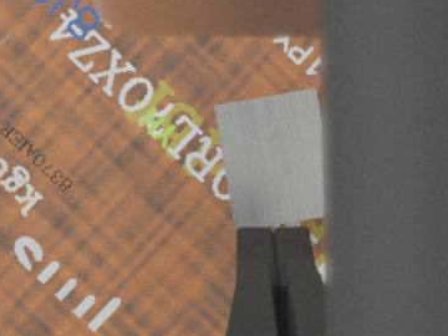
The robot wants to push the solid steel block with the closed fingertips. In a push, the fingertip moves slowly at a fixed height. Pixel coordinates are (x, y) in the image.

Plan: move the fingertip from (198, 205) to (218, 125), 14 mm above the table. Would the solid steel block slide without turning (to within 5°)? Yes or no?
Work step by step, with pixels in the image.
In the image, it goes mostly up.
The center of mass is at (273, 158).
The push's line passes left of the center of mass.
Pushing up, left of the center of mass, turns it clockwise.
Answer: No
